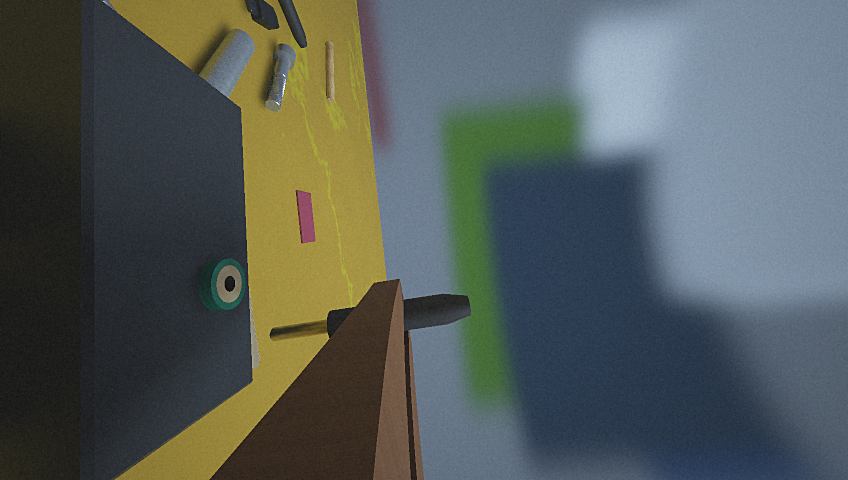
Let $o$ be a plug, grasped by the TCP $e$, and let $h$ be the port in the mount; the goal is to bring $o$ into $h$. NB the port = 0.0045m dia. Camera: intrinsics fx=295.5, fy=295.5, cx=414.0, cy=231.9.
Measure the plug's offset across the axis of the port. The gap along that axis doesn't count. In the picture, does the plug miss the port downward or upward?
It misses downward in the picture.

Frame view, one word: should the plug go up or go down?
up

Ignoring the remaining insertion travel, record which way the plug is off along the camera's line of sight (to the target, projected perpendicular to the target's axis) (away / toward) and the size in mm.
Away, 8.0 mm

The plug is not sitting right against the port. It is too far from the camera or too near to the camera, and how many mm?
Too far from the camera, by 8.0 mm.

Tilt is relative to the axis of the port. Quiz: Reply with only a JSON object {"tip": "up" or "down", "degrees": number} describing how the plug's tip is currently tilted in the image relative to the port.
{"tip": "down", "degrees": 4}

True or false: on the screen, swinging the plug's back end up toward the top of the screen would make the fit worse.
True

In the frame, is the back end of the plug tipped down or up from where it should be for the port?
up
